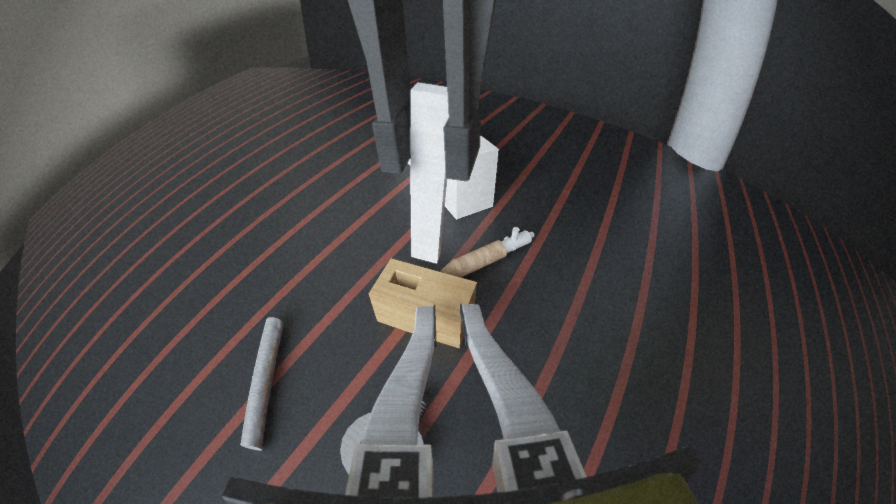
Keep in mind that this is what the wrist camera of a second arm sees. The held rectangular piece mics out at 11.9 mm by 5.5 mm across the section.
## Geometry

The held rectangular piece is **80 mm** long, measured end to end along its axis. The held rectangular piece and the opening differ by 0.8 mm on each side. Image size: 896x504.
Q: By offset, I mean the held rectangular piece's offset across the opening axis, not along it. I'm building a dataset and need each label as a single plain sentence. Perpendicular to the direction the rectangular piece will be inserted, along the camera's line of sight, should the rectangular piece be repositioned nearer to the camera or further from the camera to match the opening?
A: It should be repositioned nearer to the camera.
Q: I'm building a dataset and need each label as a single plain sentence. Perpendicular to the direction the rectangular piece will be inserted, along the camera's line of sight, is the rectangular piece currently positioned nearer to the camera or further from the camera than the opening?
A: It is positioned further from the camera.
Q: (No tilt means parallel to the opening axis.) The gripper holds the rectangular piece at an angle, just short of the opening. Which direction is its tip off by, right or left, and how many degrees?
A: Left, 3.5 degrees
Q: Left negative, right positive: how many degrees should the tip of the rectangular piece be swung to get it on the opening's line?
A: 3.5°
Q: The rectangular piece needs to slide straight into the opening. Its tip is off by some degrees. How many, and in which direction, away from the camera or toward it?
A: 7.1 degrees, away from the camera.
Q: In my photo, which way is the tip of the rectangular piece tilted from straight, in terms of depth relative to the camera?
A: Away from the camera
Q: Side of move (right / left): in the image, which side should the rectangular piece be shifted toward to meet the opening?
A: Left
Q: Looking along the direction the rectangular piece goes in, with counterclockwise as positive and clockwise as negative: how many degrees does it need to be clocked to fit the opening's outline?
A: -5.1°
